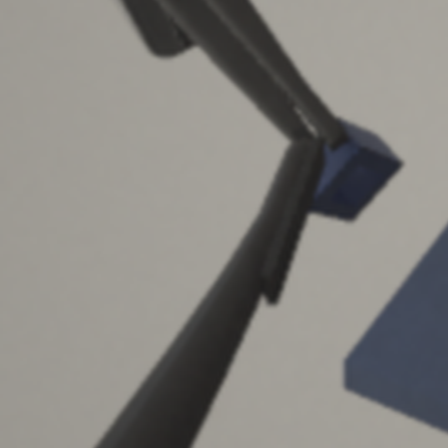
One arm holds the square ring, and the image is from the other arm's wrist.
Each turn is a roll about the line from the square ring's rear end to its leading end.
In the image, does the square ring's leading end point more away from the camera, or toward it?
toward
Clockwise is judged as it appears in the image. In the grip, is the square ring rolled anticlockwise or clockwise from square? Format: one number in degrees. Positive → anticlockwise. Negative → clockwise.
30
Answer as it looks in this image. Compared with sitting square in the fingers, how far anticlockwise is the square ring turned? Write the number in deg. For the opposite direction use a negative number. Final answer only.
30
